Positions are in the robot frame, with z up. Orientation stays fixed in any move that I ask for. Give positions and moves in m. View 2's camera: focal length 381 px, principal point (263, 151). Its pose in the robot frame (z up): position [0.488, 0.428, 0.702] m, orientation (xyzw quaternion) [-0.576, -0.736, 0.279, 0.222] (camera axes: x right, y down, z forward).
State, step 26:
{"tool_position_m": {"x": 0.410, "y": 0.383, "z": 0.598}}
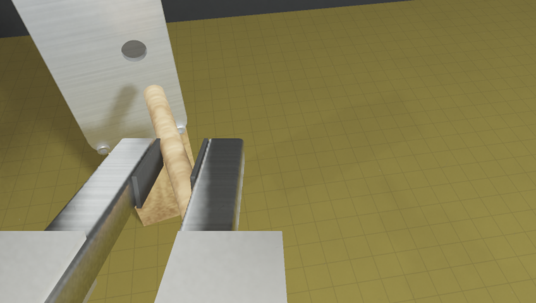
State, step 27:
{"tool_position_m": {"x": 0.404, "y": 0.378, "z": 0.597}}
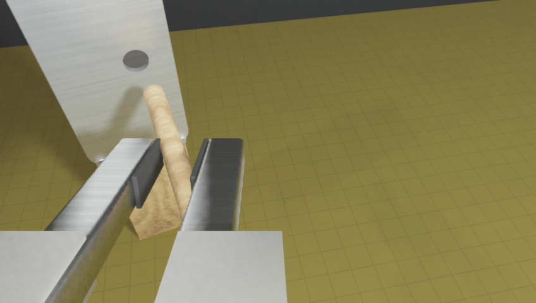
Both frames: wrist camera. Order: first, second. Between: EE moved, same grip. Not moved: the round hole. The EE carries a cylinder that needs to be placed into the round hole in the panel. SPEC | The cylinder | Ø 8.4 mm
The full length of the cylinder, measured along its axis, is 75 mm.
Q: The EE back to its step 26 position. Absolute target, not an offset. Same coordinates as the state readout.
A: {"x": 0.410, "y": 0.383, "z": 0.598}
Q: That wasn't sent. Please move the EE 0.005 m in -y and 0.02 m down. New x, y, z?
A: {"x": 0.404, "y": 0.373, "z": 0.577}
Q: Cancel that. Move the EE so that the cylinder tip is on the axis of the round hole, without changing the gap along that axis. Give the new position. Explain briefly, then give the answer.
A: Now at {"x": 0.404, "y": 0.378, "z": 0.597}
Move by {"x": 0.002, "y": -0.002, "z": 0.006}
x: 0.404 + 0.002 = 0.406
y: 0.378 - 0.002 = 0.376
z: 0.597 + 0.006 = 0.603
=> {"x": 0.406, "y": 0.376, "z": 0.603}
